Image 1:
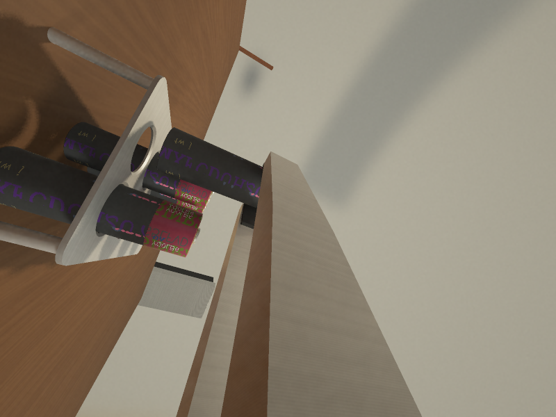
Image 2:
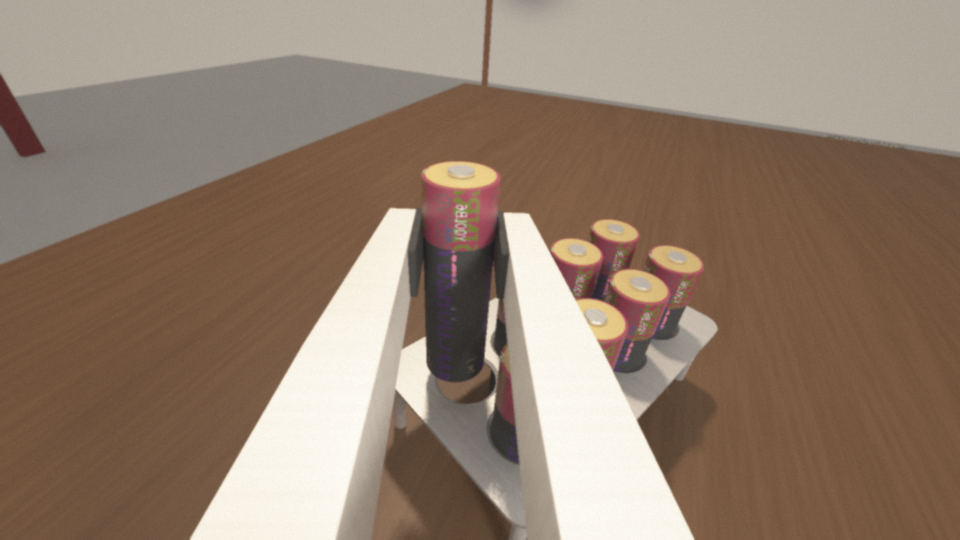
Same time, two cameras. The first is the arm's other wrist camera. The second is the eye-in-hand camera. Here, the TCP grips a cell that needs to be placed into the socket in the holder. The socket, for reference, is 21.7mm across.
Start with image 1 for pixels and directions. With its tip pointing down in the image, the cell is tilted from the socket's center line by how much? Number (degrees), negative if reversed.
1
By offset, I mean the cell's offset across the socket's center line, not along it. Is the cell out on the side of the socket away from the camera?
No
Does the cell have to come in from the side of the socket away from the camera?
No
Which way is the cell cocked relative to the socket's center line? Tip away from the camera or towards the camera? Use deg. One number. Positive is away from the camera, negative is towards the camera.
-1
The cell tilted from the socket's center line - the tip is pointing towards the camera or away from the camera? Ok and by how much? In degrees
towards, 1°
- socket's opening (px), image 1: (144, 150)
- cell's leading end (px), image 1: (165, 149)
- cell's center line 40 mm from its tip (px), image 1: (247, 182)
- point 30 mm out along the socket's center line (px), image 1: (209, 177)
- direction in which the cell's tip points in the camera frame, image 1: [-0.88, -0.34, -0.33]
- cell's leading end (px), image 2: (455, 360)
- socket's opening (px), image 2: (467, 377)
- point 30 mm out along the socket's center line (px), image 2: (470, 317)
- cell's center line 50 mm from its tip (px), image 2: (459, 239)
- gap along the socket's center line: 8.0 mm
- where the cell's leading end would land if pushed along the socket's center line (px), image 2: (454, 374)
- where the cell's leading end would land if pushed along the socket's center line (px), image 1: (147, 141)
